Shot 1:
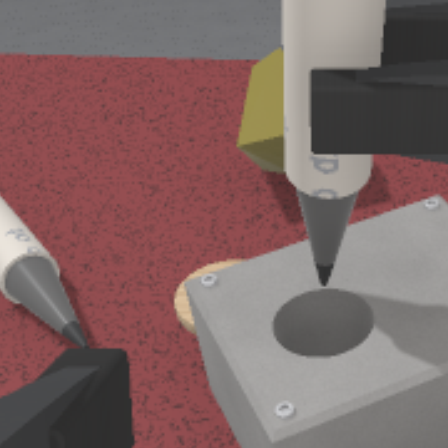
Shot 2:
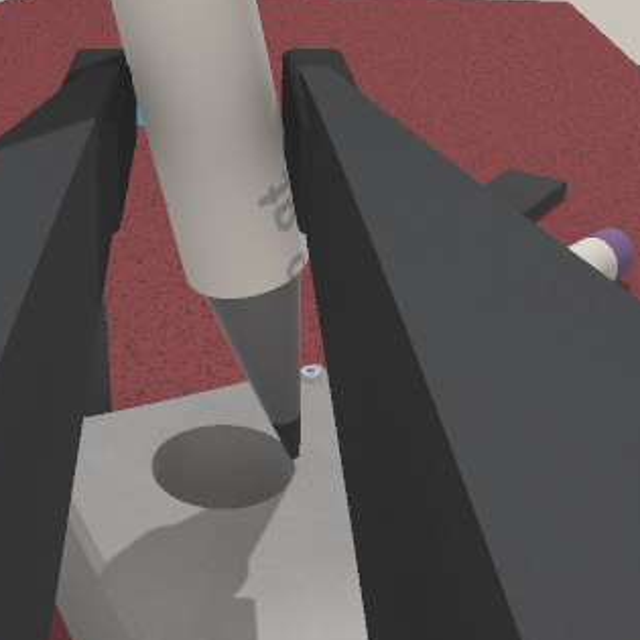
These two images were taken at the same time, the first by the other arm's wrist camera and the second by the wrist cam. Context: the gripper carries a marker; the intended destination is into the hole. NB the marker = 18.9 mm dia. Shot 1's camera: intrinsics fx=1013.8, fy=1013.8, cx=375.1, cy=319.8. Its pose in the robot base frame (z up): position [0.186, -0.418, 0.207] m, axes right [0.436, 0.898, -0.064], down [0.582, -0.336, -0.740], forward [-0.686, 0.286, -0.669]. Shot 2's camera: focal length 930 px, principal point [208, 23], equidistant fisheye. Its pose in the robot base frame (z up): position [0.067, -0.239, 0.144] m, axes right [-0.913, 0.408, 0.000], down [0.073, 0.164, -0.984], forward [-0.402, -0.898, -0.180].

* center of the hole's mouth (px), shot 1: [323, 321]
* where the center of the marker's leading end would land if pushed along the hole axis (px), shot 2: [294, 464]
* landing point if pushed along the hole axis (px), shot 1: [324, 289]
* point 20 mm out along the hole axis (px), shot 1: [314, 257]
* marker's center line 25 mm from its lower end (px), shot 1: [326, 217]

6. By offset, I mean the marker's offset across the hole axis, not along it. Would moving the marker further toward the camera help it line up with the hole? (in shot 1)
Yes

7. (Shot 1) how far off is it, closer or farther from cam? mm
farther, 12.3 mm
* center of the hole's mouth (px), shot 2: [223, 464]

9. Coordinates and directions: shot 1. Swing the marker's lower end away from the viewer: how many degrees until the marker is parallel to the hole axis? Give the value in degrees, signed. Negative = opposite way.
-13

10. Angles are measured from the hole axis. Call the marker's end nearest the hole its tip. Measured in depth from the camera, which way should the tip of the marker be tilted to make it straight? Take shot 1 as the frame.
Toward the camera
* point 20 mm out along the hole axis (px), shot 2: [223, 370]
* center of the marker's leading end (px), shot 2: [294, 455]
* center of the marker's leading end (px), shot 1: [323, 282]
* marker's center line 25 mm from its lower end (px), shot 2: [267, 347]
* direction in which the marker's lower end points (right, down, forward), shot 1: [-0.06, 0.58, 0.81]
